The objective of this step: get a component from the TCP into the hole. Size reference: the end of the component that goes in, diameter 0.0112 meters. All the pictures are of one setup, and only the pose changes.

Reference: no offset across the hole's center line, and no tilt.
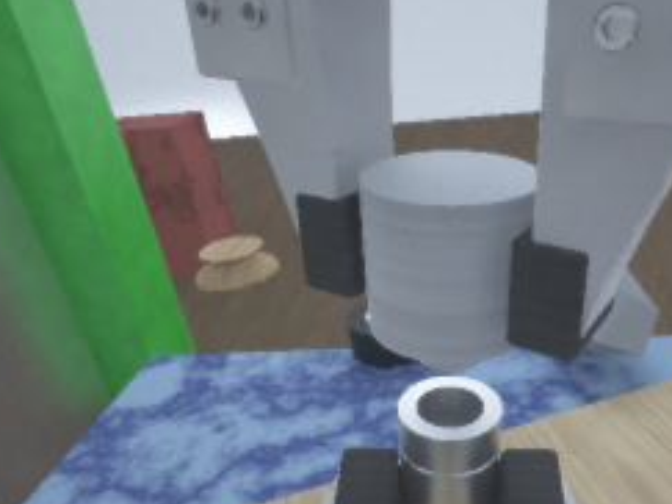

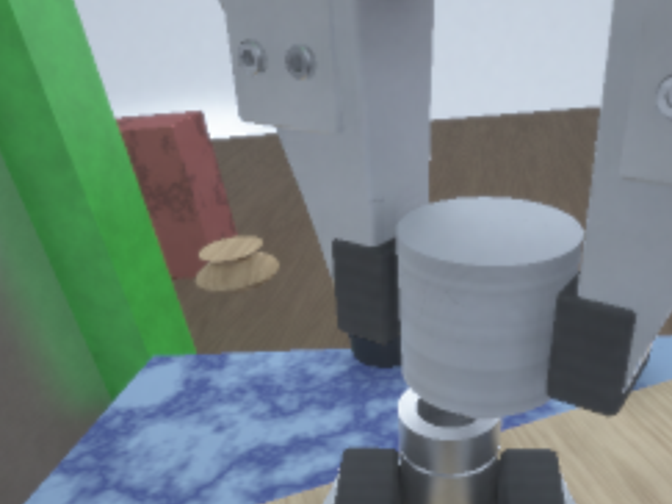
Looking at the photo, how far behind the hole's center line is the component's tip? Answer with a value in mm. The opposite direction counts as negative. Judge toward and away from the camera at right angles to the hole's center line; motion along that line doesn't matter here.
-4.1
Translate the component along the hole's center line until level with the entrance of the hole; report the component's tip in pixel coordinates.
(481, 422)
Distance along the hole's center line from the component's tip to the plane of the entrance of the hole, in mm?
4.8 mm

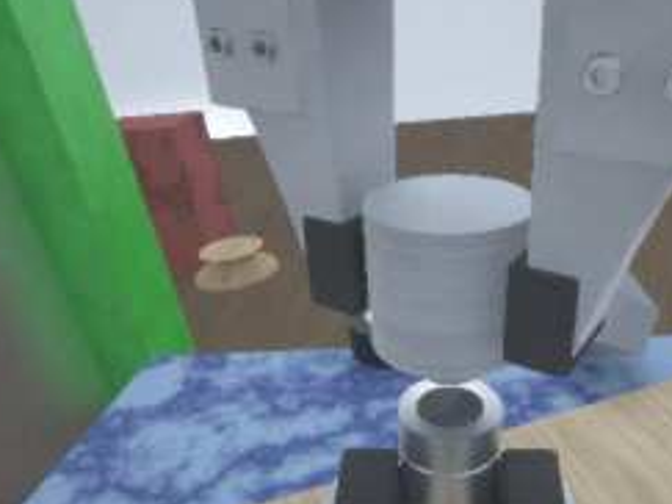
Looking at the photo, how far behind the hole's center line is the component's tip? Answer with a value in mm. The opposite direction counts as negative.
+2.7
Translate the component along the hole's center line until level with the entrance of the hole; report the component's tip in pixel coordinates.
(449, 396)
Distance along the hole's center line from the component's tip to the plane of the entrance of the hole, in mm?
6.0 mm

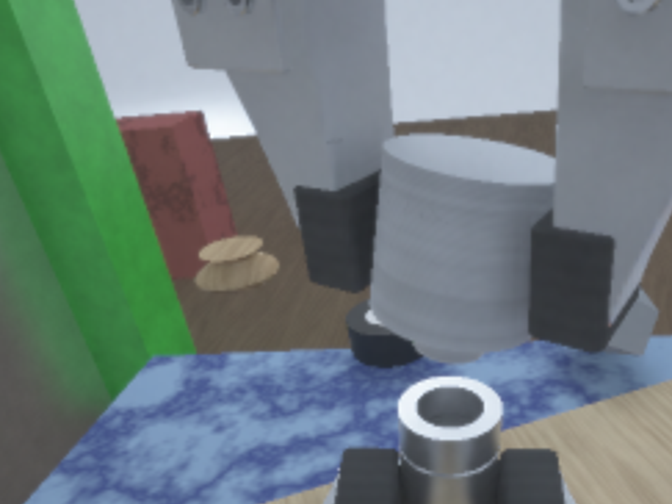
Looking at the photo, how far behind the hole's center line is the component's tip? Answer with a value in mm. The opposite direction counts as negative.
-3.0
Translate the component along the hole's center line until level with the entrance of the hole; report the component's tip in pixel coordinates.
(448, 417)
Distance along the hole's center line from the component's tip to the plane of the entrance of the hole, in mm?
13.6 mm

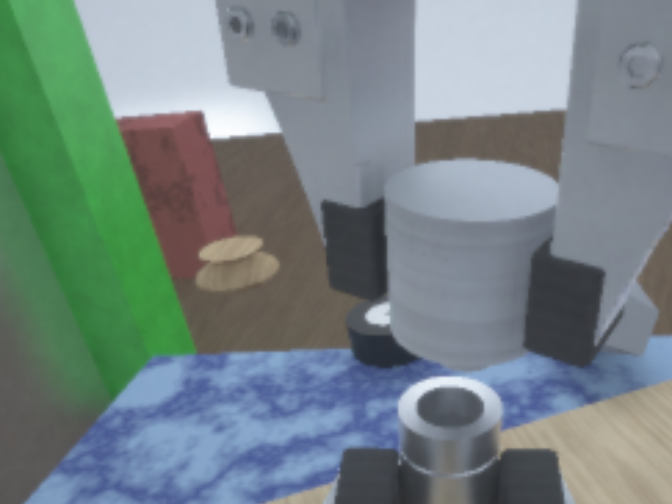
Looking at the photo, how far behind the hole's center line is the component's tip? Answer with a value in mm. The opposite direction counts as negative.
+3.9
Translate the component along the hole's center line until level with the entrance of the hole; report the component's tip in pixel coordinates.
(465, 392)
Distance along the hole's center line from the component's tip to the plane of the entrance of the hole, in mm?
8.0 mm

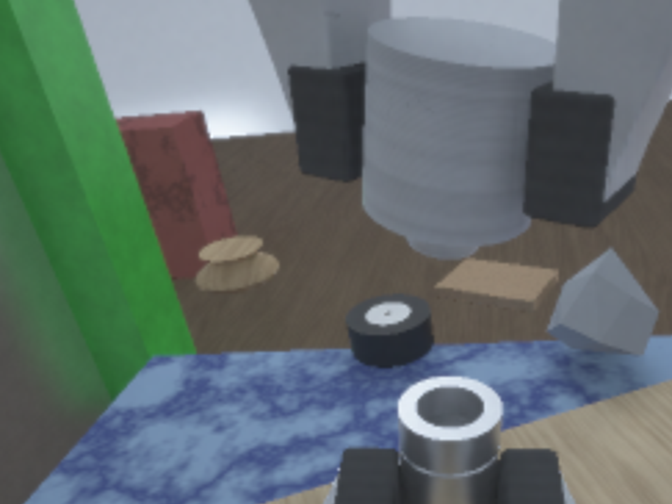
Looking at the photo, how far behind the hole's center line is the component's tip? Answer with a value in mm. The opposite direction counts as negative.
+5.2
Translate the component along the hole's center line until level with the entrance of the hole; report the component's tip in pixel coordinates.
(443, 387)
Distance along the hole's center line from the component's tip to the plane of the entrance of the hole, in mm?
27.0 mm

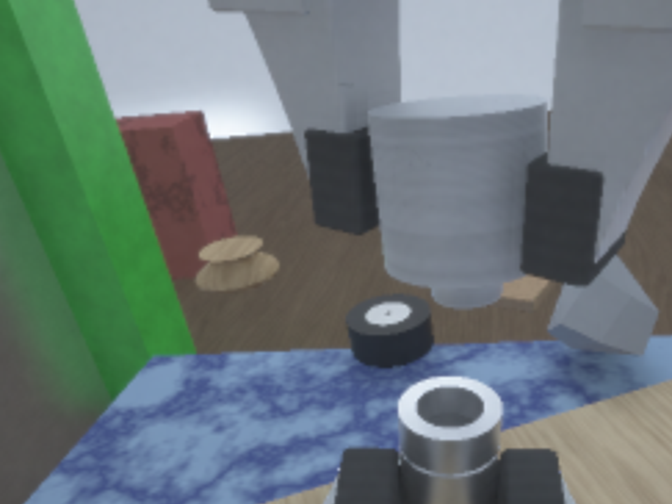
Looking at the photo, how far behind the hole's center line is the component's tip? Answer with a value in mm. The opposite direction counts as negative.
+4.7
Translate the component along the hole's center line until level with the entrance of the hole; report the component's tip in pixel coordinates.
(465, 389)
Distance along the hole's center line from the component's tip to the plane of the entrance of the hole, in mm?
18.2 mm

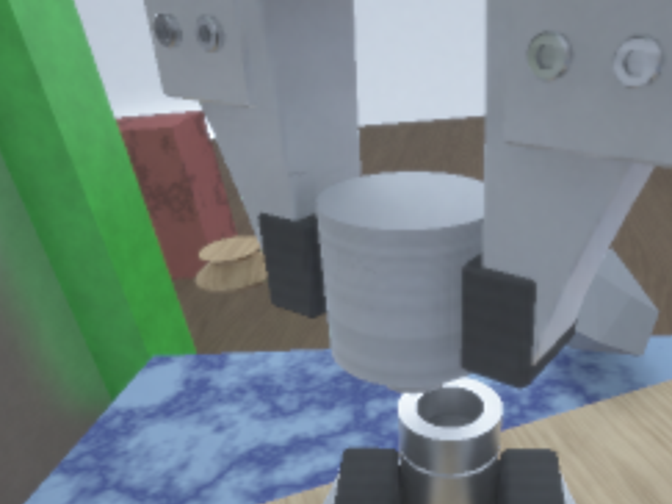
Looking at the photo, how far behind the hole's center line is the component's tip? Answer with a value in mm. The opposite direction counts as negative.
-2.5
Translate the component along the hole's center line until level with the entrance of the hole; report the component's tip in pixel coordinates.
(415, 415)
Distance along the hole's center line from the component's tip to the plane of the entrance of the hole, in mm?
8.1 mm
